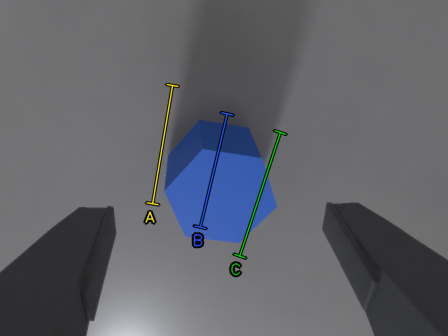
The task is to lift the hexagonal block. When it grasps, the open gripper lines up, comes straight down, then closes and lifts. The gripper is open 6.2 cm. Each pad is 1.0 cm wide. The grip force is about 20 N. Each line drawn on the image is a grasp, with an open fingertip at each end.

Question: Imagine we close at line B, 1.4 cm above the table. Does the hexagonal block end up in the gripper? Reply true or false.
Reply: true
